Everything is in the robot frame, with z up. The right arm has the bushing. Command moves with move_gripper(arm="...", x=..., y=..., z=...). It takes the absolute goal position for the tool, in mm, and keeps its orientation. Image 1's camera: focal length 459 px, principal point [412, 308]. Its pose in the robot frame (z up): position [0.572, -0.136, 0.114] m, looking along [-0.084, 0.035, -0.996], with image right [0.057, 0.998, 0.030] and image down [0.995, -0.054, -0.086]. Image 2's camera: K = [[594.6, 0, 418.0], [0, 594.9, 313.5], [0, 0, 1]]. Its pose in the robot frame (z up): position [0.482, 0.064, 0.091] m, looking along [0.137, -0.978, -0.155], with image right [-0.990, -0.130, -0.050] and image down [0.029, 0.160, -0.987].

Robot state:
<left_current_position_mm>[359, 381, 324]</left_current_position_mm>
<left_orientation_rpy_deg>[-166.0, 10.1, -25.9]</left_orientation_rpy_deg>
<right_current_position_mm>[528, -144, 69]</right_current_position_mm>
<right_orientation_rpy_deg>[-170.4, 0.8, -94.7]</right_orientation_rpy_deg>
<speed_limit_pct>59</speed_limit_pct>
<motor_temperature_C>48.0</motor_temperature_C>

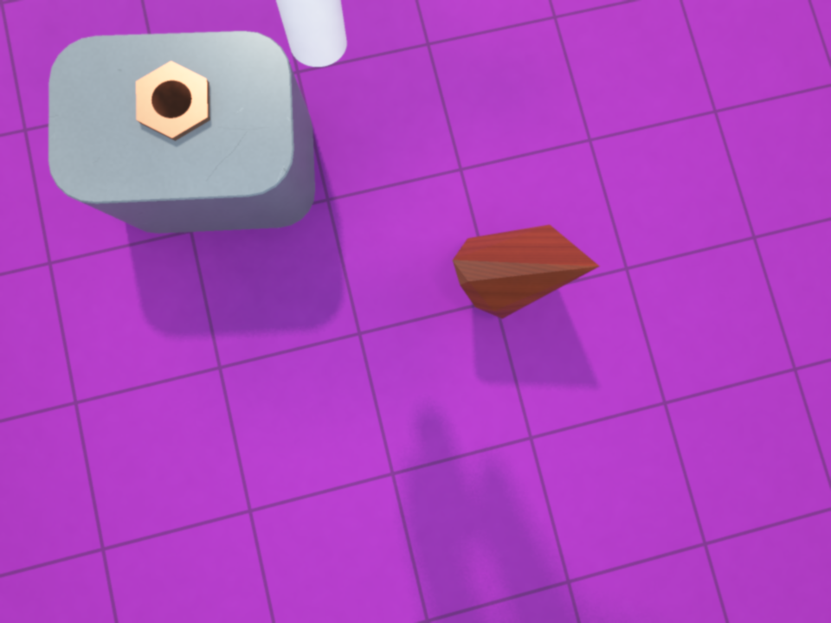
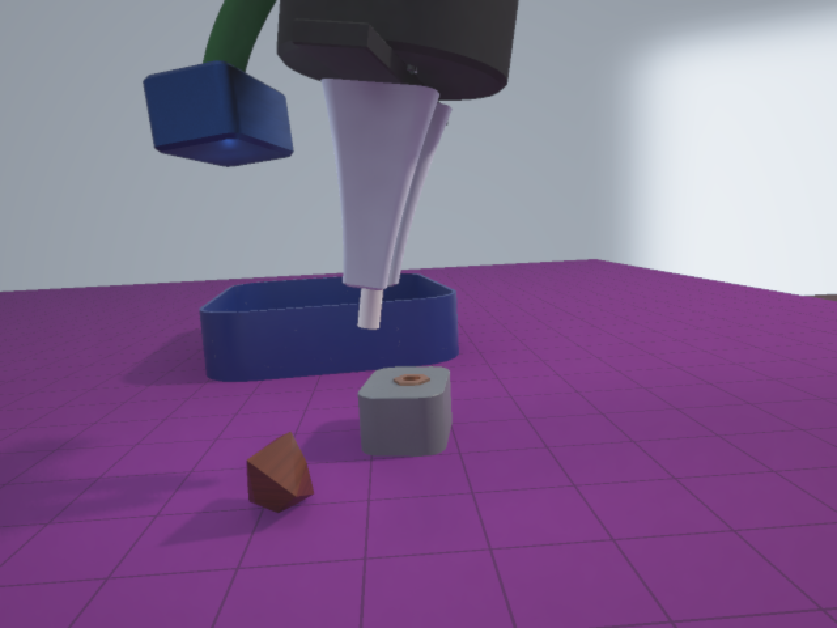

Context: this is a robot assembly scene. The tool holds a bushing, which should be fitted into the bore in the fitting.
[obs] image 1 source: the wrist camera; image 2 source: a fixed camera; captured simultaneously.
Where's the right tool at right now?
[528, -144, 69]

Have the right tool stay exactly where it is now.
move_gripper(arm="right", x=528, y=-144, z=69)
